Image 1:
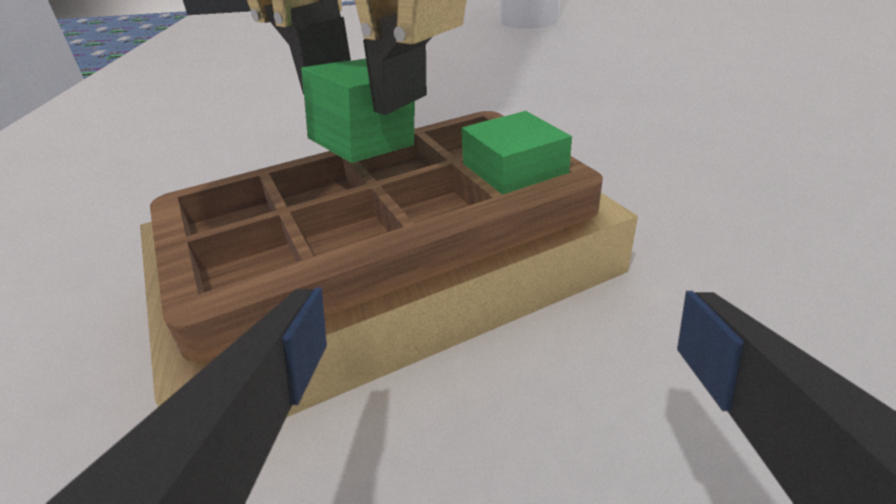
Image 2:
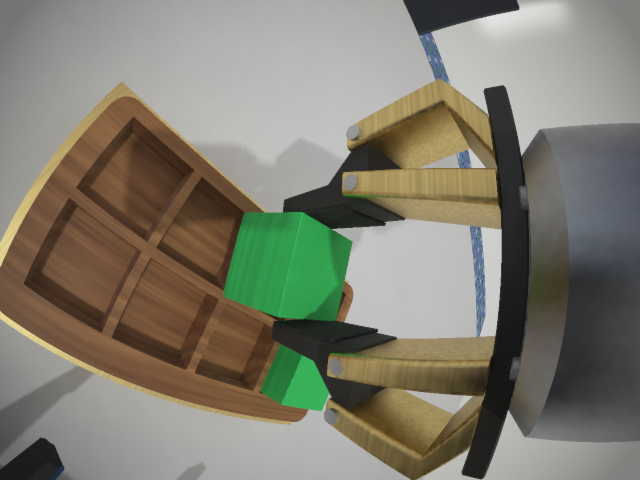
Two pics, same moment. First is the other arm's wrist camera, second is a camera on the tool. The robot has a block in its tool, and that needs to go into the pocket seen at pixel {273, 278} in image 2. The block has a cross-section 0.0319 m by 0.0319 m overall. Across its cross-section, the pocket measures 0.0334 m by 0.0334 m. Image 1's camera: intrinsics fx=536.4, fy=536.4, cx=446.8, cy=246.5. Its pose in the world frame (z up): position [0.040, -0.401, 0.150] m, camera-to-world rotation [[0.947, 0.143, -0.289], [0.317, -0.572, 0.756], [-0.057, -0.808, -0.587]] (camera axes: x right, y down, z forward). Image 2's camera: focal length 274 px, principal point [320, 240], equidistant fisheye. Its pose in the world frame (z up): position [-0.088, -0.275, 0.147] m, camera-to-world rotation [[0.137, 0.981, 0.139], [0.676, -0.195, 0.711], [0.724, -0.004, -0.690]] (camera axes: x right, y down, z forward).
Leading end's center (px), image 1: [360, 142]
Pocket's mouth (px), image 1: [397, 155]
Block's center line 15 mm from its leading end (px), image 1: [359, 107]
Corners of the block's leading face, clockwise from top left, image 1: [307, 138], [368, 124], [413, 145], [351, 163]
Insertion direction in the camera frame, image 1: [0.06, 0.81, 0.59]
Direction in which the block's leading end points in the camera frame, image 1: [-0.06, 0.85, 0.53]
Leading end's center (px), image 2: [263, 263]
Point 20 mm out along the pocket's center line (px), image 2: [302, 283]
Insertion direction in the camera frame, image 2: [-0.72, 0.00, 0.69]
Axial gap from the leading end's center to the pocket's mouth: 10.9 mm
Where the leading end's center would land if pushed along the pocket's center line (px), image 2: [249, 261]
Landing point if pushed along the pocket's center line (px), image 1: [364, 165]
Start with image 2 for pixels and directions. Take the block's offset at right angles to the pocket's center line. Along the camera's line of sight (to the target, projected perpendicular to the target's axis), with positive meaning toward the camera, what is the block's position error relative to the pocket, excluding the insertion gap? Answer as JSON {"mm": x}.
{"mm": 14.7}
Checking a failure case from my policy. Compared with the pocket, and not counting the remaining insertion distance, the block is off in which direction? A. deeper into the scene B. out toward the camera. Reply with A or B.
B
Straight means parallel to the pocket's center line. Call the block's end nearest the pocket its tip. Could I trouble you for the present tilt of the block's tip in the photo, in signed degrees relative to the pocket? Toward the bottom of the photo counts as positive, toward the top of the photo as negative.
-2°
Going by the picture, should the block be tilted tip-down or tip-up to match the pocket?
tip-down
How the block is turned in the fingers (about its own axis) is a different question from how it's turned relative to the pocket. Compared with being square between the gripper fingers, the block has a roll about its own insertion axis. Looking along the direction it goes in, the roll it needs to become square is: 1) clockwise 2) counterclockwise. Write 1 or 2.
2
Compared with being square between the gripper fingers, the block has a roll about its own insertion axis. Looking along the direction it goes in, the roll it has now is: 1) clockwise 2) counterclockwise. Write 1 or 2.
1
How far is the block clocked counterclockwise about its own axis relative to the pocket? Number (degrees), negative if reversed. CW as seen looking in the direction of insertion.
16
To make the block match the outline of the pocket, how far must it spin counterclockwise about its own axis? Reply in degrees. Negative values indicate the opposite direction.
-16
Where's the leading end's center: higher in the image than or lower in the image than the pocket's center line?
Higher
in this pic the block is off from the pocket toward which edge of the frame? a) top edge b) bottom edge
a
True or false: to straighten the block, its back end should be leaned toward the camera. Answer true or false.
true
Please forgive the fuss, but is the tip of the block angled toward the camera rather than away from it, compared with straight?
Yes
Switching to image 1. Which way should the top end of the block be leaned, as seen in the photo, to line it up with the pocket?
Left
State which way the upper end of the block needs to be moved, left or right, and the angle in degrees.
Left, 7 degrees
